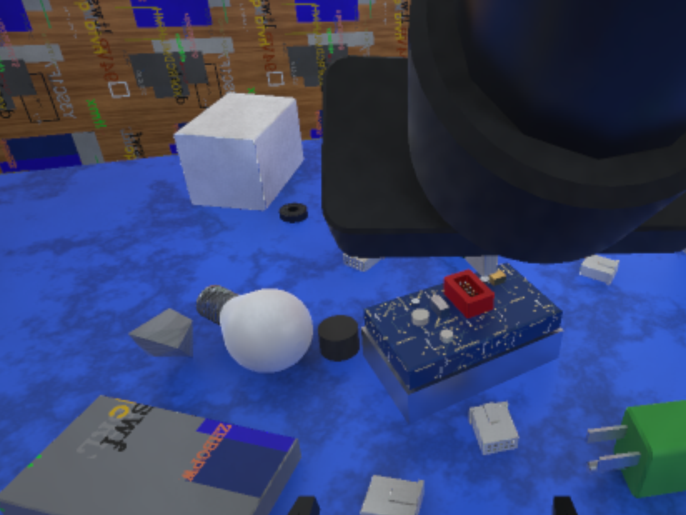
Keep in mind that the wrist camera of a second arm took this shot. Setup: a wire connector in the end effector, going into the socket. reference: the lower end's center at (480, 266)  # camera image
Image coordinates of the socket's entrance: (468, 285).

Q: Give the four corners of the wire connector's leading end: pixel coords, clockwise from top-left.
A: (464, 259), (478, 255), (497, 272), (483, 277)

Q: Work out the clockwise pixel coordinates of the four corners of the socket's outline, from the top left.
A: (452, 278), (467, 274), (485, 292), (470, 297)

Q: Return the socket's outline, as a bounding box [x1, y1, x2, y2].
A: [452, 274, 485, 297]

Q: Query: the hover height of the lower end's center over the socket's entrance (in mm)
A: 11.3 mm

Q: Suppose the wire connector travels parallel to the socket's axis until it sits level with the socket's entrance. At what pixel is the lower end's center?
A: (479, 286)

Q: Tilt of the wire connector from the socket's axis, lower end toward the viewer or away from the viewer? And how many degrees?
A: 0°

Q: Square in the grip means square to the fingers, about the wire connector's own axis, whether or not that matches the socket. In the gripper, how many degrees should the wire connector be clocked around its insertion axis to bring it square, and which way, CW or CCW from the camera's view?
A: 26° CW

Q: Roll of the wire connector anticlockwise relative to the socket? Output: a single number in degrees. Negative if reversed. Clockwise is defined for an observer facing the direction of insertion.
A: 0

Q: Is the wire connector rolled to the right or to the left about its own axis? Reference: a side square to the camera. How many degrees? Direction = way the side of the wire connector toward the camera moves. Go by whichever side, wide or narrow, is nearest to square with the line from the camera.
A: Right, 35°
